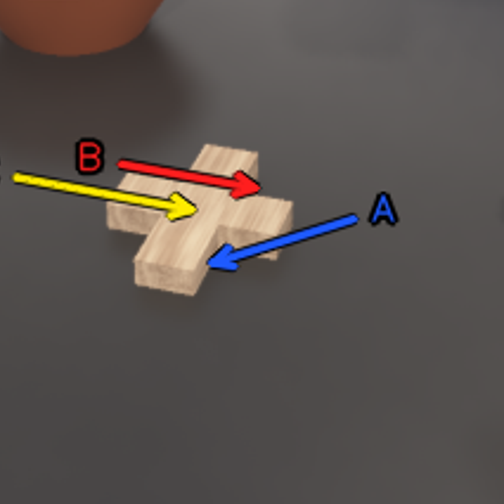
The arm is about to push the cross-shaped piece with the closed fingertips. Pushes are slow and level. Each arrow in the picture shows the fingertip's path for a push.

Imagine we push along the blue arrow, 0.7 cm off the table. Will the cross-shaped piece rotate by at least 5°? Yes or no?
Yes
